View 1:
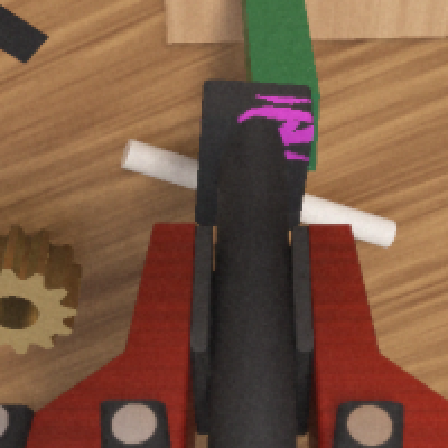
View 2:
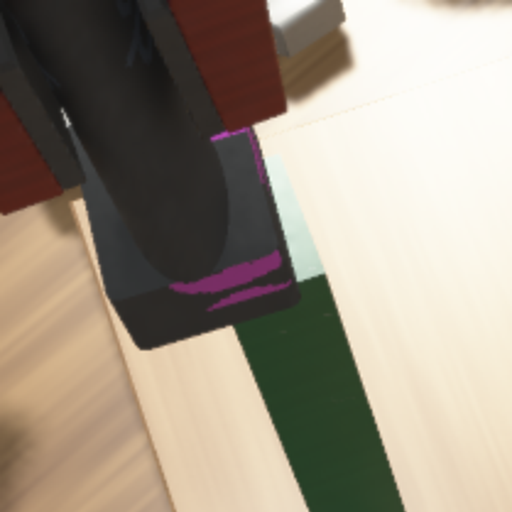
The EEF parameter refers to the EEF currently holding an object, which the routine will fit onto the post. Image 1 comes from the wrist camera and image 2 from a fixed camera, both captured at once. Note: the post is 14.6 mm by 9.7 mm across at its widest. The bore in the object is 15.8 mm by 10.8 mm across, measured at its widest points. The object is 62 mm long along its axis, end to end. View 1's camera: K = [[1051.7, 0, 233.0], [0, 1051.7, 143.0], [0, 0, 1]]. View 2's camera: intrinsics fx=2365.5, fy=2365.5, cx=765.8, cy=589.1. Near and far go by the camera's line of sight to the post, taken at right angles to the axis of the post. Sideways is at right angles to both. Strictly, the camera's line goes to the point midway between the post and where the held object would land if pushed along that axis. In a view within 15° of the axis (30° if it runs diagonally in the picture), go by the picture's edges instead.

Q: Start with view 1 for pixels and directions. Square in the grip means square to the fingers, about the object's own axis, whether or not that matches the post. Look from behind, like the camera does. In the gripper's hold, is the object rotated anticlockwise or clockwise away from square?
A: It's rotated clockwise by 5 degrees.
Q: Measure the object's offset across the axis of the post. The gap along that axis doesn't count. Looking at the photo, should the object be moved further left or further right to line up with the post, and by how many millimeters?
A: Further right, 5 mm
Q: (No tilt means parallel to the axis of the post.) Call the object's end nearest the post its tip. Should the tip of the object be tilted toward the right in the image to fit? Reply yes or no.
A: no
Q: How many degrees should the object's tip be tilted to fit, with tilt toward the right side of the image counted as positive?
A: -3°
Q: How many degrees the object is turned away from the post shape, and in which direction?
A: 5° clockwise
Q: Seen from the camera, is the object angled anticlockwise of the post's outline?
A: No
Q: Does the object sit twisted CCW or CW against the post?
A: It sits twisted 5° CW.
